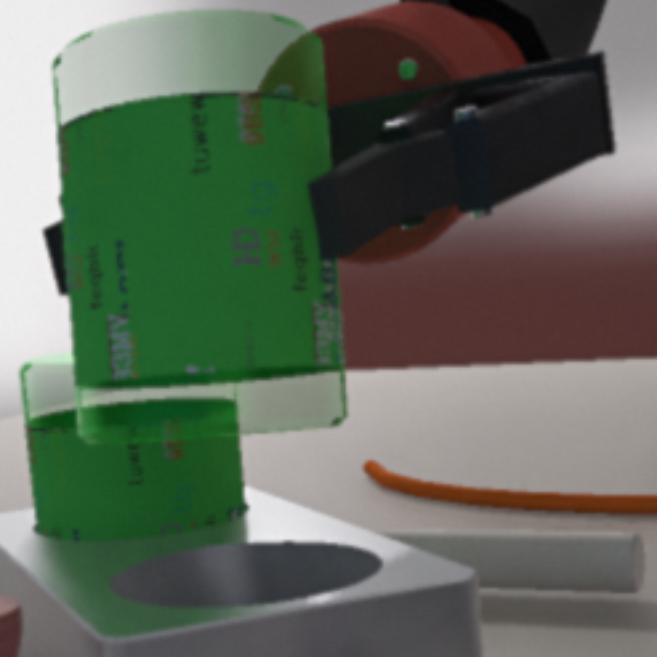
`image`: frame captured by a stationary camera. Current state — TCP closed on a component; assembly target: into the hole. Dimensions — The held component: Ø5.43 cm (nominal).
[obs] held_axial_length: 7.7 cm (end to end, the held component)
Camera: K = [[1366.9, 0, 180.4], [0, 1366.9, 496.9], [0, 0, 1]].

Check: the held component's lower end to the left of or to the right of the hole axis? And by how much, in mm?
4 mm left

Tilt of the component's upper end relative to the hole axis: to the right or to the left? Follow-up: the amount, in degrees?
1° right

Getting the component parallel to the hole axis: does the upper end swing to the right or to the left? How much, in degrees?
1° left

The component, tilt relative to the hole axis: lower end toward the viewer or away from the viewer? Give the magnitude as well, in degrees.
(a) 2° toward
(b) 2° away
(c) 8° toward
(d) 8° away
c

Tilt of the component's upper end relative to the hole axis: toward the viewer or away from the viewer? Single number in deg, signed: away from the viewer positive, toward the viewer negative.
8

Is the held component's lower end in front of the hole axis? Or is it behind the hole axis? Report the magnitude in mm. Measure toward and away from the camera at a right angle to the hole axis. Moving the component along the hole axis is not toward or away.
Unclear from this view: somewhere between 4 mm in front and 6 mm behind. I'd look again from closer, or from another side.
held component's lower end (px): (213, 435)
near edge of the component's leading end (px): (213, 434)
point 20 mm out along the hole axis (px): (236, 476)
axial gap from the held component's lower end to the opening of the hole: 29 mm
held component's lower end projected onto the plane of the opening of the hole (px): (226, 575)
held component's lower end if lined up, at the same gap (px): (233, 432)
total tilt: 8°
